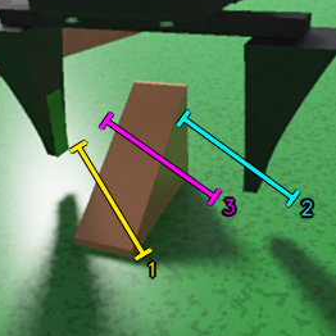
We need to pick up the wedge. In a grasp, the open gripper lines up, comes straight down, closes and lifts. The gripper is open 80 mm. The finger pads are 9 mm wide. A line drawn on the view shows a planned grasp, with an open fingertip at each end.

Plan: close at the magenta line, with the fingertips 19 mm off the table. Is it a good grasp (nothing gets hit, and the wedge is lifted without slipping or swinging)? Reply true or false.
true
